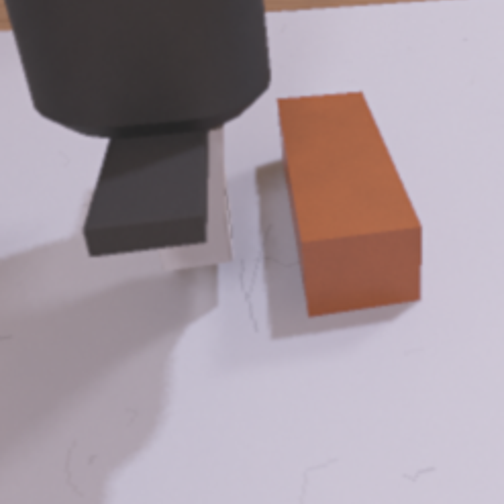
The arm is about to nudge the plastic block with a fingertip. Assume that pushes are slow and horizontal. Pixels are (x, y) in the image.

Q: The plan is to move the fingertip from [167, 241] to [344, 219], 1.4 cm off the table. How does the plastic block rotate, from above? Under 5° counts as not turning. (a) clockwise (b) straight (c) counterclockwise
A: c
